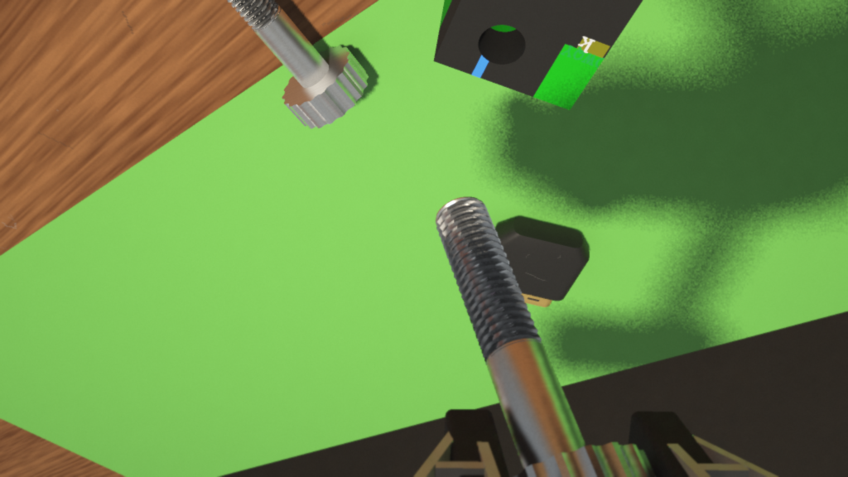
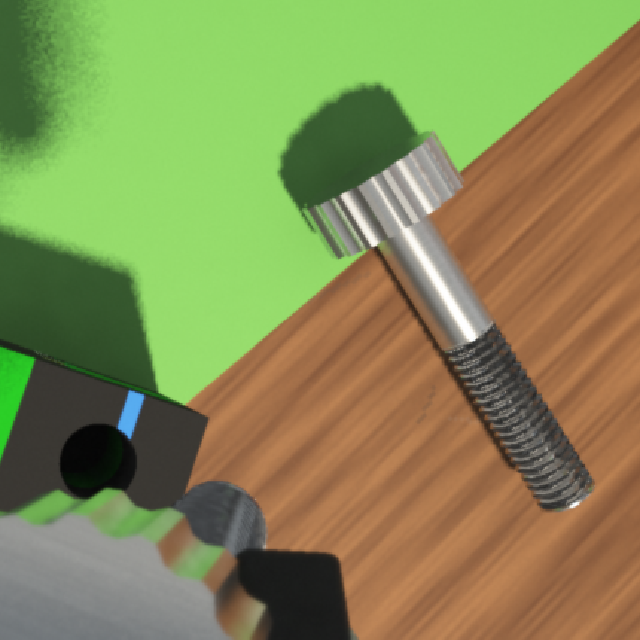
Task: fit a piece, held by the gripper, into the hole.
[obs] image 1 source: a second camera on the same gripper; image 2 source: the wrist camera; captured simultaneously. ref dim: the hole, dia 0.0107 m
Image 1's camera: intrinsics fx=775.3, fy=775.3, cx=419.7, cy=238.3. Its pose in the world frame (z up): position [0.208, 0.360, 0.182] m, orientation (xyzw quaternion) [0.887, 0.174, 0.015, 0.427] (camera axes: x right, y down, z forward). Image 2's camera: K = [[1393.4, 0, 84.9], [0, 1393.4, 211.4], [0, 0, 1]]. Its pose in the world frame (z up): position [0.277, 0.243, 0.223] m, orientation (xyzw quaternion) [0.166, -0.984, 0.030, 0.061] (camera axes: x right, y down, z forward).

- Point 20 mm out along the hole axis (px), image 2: x=121, y=485
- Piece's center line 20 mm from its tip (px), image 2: x=184, y=571
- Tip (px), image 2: x=219, y=529
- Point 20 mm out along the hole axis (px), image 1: x=496, y=103
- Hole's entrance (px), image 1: x=501, y=45
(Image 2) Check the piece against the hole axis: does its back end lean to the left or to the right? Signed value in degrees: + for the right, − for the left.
-21
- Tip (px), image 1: x=459, y=213
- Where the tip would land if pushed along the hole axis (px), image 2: x=133, y=459
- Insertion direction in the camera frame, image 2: [-0.13, 0.04, 0.99]
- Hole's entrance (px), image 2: x=98, y=462
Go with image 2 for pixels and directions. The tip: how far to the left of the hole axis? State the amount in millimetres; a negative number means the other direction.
-4.9
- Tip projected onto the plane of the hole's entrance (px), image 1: x=480, y=45
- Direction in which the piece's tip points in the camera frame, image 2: [0.24, 0.04, 0.97]
